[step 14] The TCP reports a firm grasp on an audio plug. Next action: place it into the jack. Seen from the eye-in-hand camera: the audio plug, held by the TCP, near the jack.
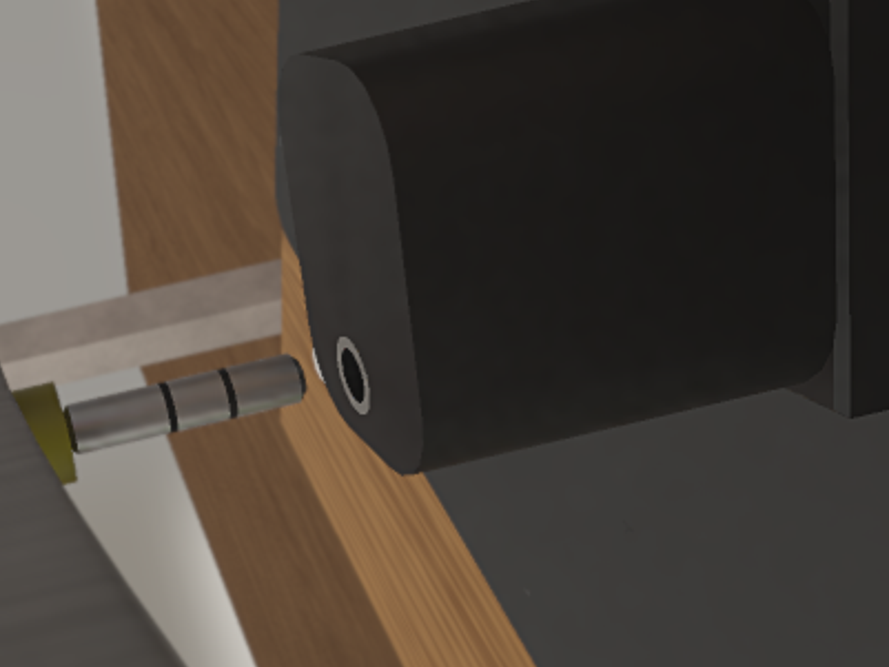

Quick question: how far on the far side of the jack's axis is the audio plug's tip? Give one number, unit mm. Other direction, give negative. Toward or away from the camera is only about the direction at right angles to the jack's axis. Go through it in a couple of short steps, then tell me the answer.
Tip at (300, 376), jack at (353, 375)
Gap along the axis ≈ 5.7 mm
Pushed straight in, it lands at (344, 366)
Its miss has a component of 6.1 px to the far side
Scale that way ≈ 2.52 px/mm
Offset = 6.1 / 2.52 = 2.4 mm
Answer: 2.4
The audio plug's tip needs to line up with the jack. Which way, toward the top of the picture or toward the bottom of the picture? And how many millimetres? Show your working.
Tip at (300, 376), jack at (353, 375)
Gap along the axis ≈ 5.7 mm
Pushed straight in, it lands at (344, 366)
Its miss has a component of 11.1 px toward the top of the picture
Scale that way ≈ 8.22 px/mm
Offset = 11.1 / 8.22 = 1.4 mm
Answer: Down, 1.4 mm
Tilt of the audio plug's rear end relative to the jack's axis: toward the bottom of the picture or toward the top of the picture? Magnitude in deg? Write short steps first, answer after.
Tip at (300, 376)
30 mm back along its center line: (64, 431)
If it were straight, that would be at (64, 431)
The difference has a component of 0.0 px toward the top of the picture
At about 8.16 px/mm, that's 0.0 / 8.16 = 0.0 mm
Its rear end leans asin(0.0 / 30) = 0° that way
Answer: 0 degrees
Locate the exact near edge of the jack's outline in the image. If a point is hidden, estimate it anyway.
(361, 373)
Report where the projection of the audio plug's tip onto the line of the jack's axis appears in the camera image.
(308, 385)
